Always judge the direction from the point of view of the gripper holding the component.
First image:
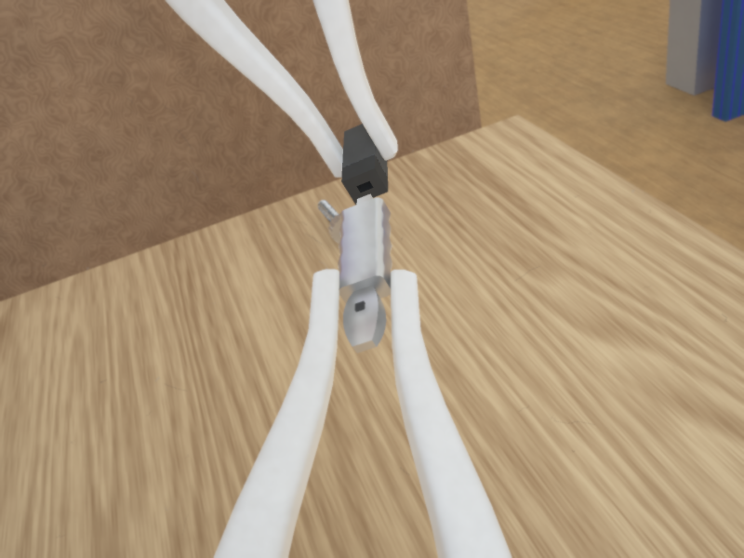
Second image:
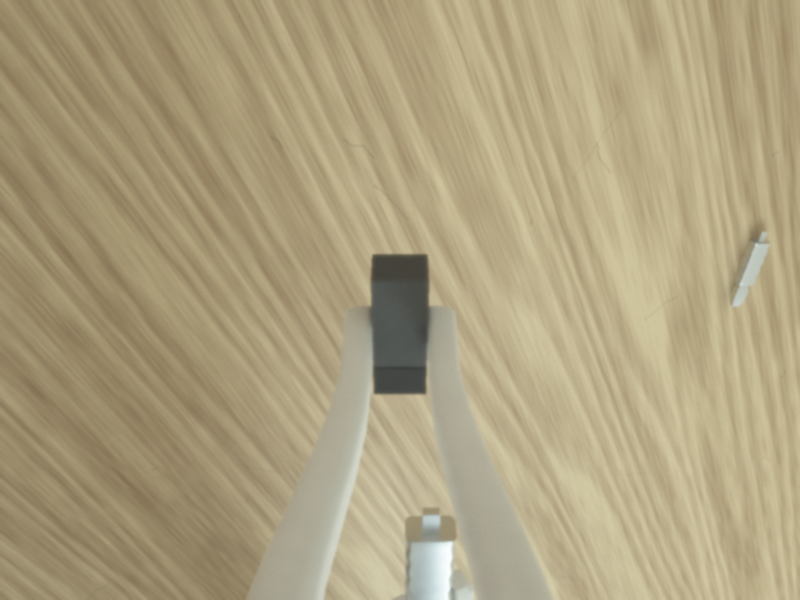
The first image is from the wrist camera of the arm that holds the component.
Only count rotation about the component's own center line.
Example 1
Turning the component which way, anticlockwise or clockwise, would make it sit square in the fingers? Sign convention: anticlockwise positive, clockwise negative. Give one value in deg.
-26

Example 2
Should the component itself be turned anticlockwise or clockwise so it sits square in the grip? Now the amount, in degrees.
Clockwise, 26°
